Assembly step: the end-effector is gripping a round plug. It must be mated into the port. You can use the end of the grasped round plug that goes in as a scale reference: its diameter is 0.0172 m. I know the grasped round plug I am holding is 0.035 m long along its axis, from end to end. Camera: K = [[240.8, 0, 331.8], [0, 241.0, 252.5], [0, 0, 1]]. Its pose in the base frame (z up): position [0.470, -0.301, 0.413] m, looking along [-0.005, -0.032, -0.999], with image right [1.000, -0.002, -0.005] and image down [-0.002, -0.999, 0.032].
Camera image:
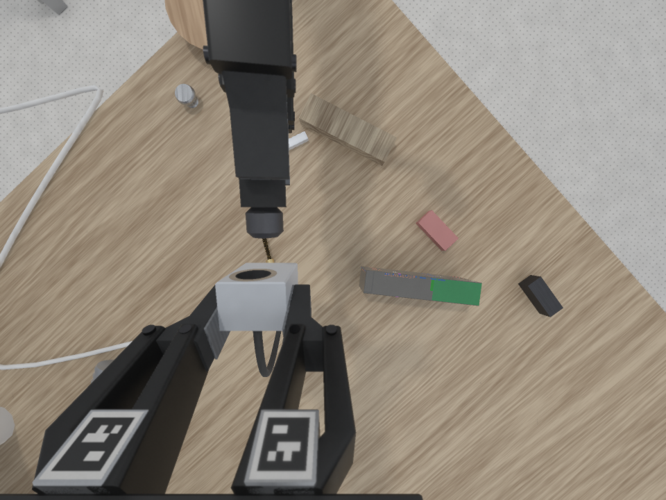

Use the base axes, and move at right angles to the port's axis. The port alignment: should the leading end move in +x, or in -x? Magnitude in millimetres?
-x, 7.9 mm
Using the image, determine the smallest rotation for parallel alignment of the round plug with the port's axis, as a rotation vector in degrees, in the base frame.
[0, 0, 0]
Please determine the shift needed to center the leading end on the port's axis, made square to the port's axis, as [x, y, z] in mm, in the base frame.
[-7.9, 0.4, -2.5]
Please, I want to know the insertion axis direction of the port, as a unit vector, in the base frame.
[0.00, -0.99, -0.16]
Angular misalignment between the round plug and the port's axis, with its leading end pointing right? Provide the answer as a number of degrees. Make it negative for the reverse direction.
0
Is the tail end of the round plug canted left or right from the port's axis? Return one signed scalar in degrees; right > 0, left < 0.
0
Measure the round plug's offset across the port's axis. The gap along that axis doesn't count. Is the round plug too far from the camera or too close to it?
Too close to the camera, by 4.8 mm.
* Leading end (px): [265, 236]
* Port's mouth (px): [253, 274]
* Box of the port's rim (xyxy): [235, 270, 271, 279]
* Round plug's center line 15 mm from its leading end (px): [264, 205]
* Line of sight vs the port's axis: 75 deg
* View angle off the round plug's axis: 83 deg
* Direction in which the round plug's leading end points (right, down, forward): [0.00, 0.98, 0.19]
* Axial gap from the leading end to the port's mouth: 19.6 mm
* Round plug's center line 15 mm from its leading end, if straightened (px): [264, 205]
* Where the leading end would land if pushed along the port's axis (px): [267, 275]
